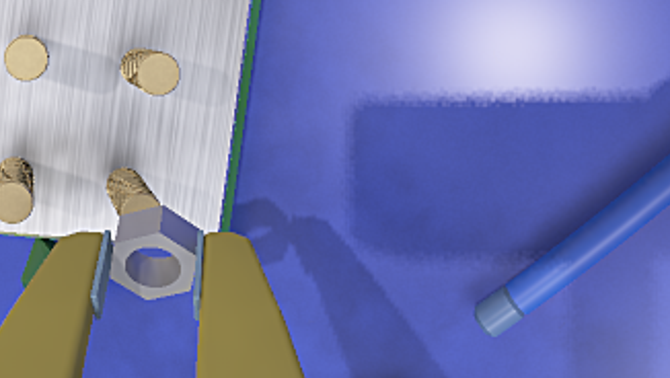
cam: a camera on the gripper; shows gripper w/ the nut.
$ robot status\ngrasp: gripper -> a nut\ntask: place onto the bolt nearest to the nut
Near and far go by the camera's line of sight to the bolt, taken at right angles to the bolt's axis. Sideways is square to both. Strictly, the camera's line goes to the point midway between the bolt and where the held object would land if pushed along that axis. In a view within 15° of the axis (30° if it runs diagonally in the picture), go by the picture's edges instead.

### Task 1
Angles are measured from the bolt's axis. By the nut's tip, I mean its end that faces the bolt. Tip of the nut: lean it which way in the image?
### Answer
Left
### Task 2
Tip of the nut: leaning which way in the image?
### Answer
Right
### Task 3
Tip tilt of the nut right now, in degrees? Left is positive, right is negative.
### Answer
-25°
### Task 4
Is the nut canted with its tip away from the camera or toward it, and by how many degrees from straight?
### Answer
Tip toward the camera, 17°
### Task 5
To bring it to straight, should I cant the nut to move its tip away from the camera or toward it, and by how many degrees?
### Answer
Tip away from the camera, 17°
